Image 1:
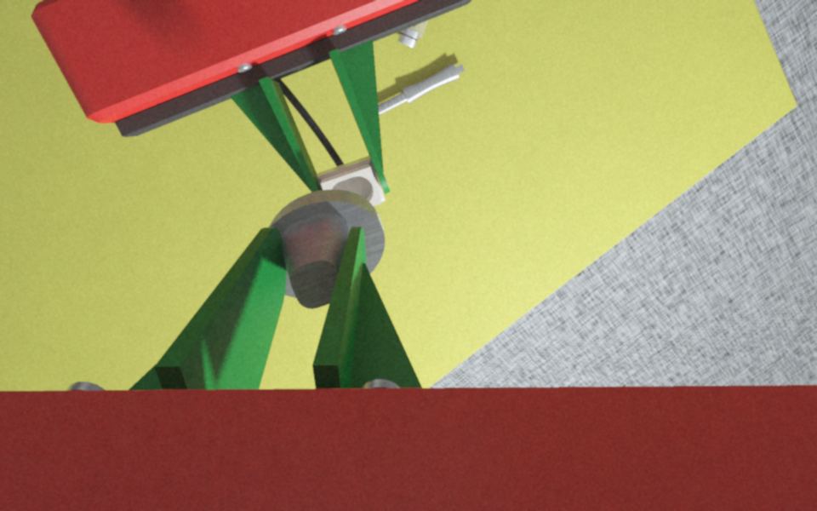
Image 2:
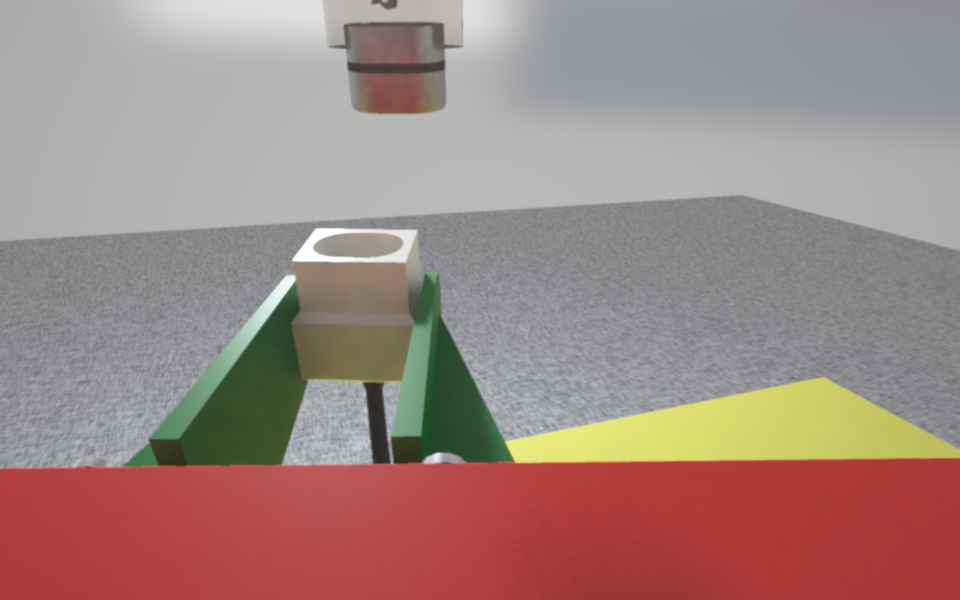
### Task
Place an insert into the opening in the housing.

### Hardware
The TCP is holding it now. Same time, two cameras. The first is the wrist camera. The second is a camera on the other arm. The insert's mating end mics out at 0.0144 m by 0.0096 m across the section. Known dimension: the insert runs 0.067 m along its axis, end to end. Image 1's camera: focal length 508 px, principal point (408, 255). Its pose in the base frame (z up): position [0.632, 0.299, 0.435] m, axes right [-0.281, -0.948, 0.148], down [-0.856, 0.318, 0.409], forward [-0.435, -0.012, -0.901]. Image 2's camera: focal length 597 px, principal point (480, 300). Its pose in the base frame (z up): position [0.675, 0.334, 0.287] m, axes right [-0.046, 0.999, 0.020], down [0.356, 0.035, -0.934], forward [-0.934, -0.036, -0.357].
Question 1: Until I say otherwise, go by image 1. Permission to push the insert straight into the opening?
Not yet. Move the insert 8.6 mm to the right and 2.3 mm toward the top of the picture. Then slide it straight in.

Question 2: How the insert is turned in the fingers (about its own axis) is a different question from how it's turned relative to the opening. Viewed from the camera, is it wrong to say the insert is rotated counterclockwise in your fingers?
No

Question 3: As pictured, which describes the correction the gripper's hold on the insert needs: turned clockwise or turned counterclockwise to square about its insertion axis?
It needs to be turned clockwise.
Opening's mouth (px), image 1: (352, 193)
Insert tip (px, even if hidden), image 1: (326, 213)
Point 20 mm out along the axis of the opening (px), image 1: (353, 203)
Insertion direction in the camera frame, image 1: [-0.13, -0.28, 0.95]
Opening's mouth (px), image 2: (358, 244)
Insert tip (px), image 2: (399, 107)
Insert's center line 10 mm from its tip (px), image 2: (394, 36)
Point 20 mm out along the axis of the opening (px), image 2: (345, 126)
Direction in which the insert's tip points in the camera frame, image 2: [0.00, 0.88, 0.48]
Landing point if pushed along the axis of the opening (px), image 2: (408, 246)
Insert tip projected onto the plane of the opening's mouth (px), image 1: (328, 200)

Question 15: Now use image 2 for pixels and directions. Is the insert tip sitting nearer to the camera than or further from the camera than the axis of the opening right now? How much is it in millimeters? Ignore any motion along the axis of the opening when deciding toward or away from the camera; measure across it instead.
Nearer, 2.4 mm

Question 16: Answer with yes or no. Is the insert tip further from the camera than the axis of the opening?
No
